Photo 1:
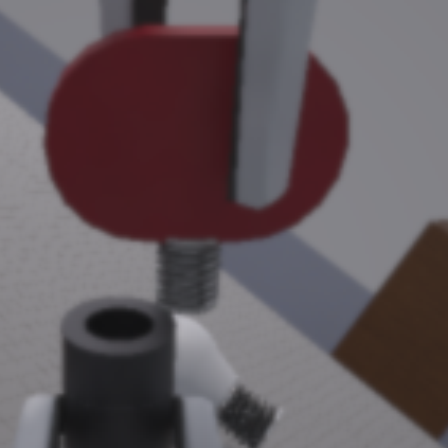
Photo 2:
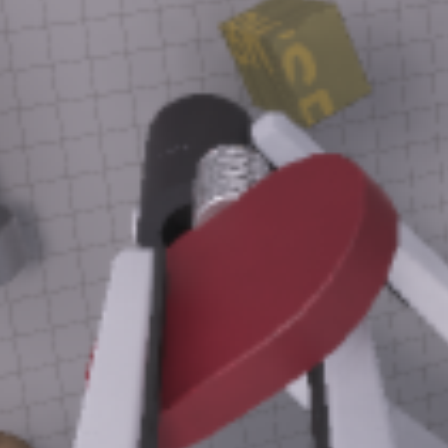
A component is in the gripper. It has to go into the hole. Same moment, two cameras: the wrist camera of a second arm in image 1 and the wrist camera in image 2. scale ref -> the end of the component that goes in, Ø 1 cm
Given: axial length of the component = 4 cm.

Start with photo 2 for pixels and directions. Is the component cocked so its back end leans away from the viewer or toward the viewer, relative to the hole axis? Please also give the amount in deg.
0°
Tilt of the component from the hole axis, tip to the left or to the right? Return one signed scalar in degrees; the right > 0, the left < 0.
0
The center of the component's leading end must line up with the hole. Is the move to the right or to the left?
left
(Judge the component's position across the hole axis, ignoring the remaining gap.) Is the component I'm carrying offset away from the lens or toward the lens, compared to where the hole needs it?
It's offset toward the lens.
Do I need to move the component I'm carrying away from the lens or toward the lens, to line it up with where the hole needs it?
I need to move it away from the lens.
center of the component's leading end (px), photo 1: (186, 300)
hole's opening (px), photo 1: (119, 323)
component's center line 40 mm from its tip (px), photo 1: (200, 31)
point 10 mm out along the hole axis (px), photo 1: (119, 262)
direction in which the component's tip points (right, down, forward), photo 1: [-0.01, 0.87, 0.49]
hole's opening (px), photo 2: (199, 234)
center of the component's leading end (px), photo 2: (233, 174)
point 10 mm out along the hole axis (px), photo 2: (198, 280)
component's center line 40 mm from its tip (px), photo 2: (234, 390)
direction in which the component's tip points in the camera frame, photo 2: [-0.02, -0.52, 0.86]
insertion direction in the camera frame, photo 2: [-0.02, -0.52, 0.86]
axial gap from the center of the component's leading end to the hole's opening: 1.2 mm
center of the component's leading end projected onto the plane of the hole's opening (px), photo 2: (233, 169)
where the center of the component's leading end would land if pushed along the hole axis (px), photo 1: (185, 307)
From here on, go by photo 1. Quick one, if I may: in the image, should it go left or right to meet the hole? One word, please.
left
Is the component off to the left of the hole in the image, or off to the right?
It's off to the right.
